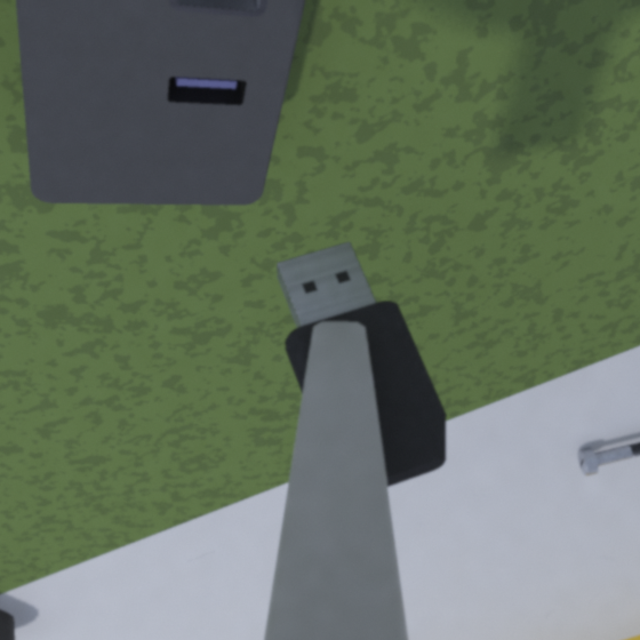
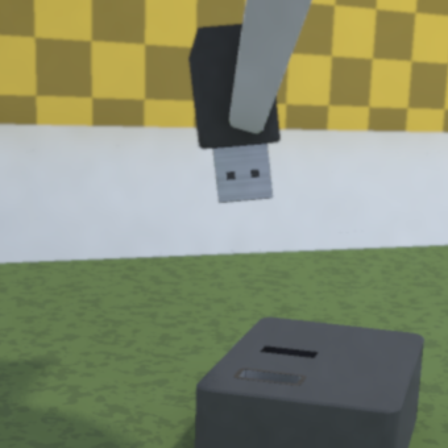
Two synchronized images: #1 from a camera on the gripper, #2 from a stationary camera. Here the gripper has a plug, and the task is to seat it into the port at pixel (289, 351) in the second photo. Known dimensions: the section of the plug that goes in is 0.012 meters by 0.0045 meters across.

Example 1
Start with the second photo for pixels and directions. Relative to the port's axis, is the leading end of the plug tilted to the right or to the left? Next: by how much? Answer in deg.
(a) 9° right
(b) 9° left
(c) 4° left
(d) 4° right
a
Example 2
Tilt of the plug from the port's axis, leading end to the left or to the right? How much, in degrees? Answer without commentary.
right, 9°
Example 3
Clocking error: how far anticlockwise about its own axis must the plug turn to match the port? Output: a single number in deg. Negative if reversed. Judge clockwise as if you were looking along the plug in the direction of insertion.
-13
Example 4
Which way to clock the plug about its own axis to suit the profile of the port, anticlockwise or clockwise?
clockwise
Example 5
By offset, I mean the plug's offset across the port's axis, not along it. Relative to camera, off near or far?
Far
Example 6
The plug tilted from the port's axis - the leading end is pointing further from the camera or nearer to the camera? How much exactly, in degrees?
nearer, 8°
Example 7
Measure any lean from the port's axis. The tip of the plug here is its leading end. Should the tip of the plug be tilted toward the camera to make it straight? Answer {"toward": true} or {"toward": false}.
{"toward": false}
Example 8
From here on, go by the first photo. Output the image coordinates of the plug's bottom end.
[313, 258]
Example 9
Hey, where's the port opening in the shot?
[207, 91]
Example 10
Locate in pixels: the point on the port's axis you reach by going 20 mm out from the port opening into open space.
[224, 181]
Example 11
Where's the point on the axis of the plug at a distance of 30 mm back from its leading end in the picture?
[384, 430]
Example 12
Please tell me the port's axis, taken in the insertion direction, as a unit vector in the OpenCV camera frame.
[-0.21, -0.86, 0.47]
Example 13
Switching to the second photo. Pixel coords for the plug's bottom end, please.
[246, 200]
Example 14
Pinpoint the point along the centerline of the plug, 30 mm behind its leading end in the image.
[231, 61]
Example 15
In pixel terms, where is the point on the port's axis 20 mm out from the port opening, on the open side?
[293, 265]
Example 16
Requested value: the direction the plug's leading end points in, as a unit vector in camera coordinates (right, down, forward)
[0.09, 0.98, 0.16]
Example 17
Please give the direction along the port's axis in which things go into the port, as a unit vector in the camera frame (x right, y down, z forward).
[-0.07, 0.96, 0.28]
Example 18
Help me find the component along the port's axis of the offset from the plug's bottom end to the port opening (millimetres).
32.8 mm
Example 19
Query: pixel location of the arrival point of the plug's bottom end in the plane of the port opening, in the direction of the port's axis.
[240, 341]
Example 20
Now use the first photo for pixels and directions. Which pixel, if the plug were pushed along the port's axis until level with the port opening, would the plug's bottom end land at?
[276, 110]
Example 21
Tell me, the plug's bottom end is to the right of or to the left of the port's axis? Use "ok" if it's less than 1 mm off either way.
right
